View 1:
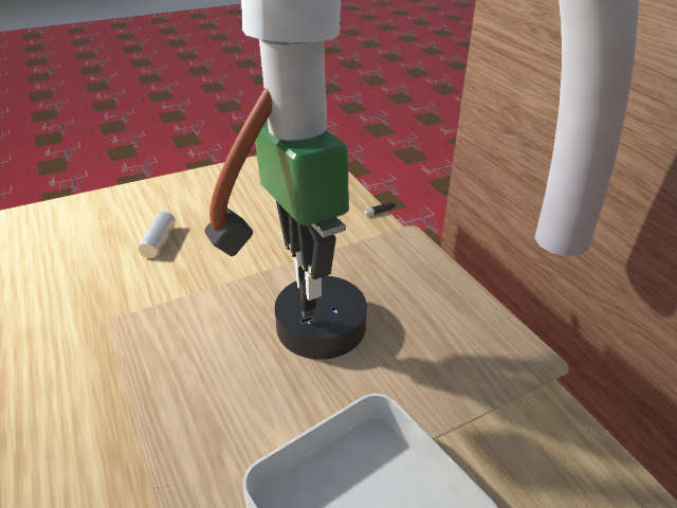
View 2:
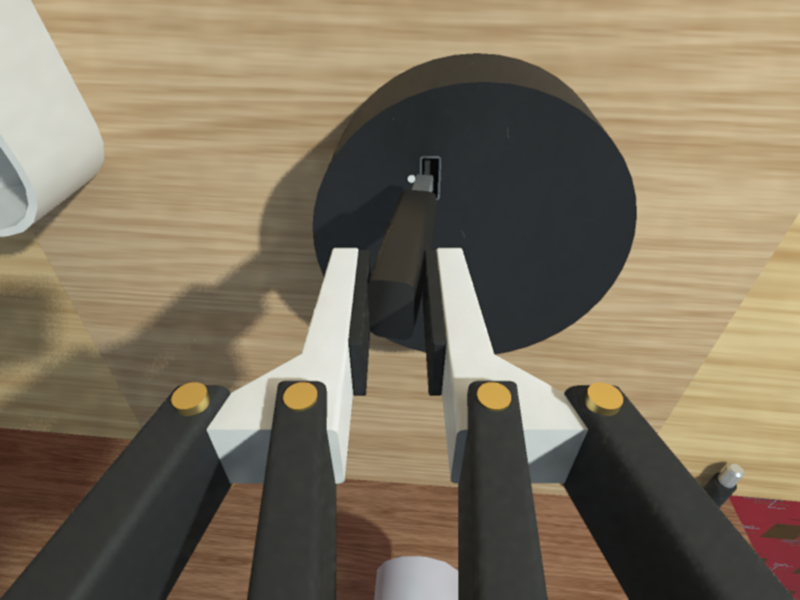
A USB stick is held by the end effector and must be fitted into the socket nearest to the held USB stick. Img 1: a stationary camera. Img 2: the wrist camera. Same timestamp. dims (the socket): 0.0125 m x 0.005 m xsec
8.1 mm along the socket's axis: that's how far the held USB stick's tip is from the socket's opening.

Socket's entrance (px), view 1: (306,320)
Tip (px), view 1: (308,315)
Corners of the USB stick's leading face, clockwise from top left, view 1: (301,315), (312,311), (314,314), (303,318)
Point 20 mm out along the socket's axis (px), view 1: (306,306)
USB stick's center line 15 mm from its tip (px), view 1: (308,305)
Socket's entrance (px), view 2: (430,178)
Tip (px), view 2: (423,195)
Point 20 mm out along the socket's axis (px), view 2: (428,213)
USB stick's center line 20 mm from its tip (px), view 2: (413,232)
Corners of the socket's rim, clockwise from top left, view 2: (421,157), (439,157), (438,198), (420,198)
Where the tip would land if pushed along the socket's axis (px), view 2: (424,182)
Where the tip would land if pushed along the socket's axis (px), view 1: (308,320)
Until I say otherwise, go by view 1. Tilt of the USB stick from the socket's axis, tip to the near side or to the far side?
Far side
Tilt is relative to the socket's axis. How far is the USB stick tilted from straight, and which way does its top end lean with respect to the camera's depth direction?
6 degrees, top end toward the camera
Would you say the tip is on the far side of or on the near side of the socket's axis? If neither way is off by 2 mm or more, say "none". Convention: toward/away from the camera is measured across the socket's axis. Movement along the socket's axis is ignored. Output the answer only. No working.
none
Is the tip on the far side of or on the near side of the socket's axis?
Near side
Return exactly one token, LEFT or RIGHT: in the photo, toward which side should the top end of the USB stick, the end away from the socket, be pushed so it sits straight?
LEFT
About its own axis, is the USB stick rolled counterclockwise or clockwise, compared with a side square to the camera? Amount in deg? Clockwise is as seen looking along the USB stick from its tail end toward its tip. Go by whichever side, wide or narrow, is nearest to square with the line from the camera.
Unclear from this view: probably between 23° counterclockwise and 54° counterclockwise. A closer look or another angle would help.
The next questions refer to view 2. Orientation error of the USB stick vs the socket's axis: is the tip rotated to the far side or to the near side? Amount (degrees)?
0°
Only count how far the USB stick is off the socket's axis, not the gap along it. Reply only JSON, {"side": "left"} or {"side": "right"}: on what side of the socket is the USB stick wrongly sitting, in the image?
{"side": "left"}
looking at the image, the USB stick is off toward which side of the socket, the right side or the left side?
the left side
